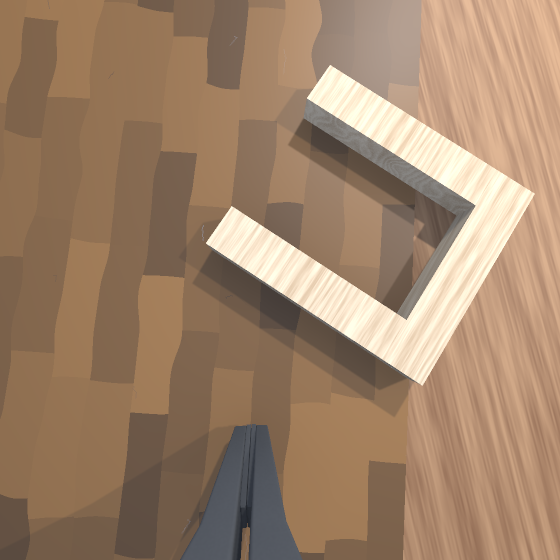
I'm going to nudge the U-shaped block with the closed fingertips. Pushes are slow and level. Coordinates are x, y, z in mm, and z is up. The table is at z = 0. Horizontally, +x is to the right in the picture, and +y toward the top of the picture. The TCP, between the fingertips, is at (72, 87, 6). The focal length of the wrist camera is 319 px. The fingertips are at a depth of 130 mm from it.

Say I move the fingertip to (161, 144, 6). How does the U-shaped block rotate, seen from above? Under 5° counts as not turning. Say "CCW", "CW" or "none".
CCW

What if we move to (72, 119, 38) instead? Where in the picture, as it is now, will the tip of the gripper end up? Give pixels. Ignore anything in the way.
(246, 366)
